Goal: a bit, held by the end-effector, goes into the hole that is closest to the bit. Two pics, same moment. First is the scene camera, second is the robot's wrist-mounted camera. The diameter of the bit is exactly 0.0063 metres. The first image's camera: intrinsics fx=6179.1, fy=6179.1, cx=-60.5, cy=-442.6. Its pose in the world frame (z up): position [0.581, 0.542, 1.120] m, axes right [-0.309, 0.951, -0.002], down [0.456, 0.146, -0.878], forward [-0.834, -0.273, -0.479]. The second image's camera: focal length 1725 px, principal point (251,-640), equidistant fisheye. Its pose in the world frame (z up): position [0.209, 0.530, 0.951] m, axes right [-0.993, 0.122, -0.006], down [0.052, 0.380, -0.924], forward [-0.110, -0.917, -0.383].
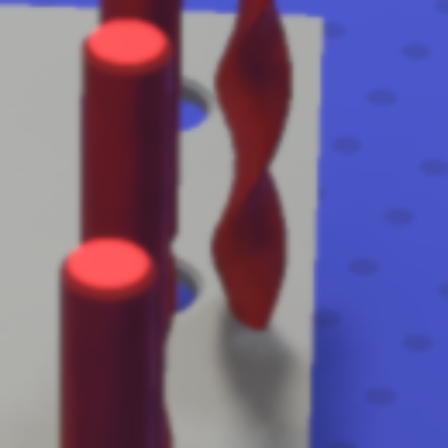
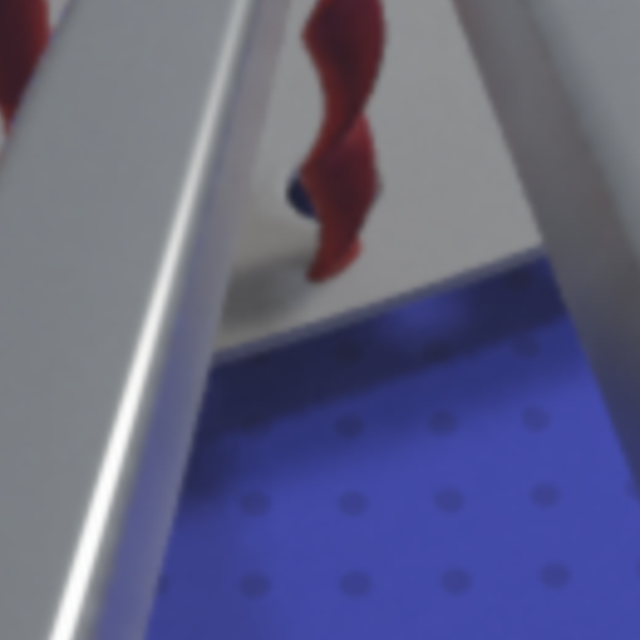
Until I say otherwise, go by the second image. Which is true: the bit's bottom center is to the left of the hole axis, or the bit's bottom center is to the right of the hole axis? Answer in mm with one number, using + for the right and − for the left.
0.5

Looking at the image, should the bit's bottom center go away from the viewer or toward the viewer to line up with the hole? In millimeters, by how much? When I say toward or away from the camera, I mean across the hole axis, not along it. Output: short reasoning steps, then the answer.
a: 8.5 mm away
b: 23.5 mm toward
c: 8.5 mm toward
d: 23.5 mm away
The second image: bottom at (334,260), hole at (330,185)
The first image: bottom at (247,309), hole at (147,284)
Let g be the gap along the axis, d the offset away from the second image's camera, and s the offset to the right in the second image
s ≈ 0.5 mm
In the second image it looks -6.4 mm out along the axis: 0.65 g + 0.76 d = -6.4
In the first image it looks 7.9 mm across the axis (right is positive): -0.9 d + 0.45 s = 7.9
Solving: g = 0.1 mm, d = -8.5 mm
Final answer: a
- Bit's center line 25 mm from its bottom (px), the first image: (254,45)
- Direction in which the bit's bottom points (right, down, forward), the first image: [0.00, 0.88, 0.48]
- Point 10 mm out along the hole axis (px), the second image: (333,109)
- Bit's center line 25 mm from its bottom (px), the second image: (342,56)
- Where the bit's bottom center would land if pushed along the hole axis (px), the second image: (334,261)
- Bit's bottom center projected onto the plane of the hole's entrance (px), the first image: (247,311)
